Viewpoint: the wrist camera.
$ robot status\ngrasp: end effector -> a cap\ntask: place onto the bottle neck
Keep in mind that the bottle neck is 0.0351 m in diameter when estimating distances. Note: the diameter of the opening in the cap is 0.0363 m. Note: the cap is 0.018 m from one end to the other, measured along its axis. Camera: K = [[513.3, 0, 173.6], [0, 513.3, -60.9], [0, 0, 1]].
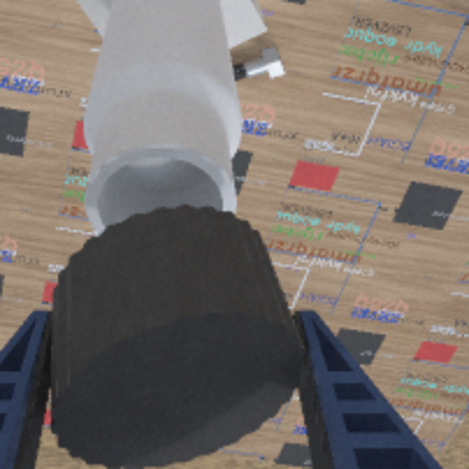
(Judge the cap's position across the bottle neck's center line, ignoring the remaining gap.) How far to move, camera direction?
4.9 mm away from the camera.
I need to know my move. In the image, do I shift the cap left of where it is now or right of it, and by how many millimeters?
Left of it, 1.1 mm
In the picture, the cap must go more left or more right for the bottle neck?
More left
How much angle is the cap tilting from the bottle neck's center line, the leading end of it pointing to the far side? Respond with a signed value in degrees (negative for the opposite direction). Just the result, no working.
-4
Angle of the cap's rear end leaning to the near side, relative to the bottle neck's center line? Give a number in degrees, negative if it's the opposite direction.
-4
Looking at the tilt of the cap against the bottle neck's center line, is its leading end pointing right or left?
Left
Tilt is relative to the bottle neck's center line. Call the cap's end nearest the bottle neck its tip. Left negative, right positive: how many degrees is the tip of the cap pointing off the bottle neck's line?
-11°
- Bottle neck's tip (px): (160, 207)
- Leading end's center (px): (164, 283)
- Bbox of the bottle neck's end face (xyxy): [87, 148, 233, 260]
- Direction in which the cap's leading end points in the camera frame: [-0.19, -0.40, 0.90]
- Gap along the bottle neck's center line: 21.7 mm
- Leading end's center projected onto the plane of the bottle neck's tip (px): (165, 190)
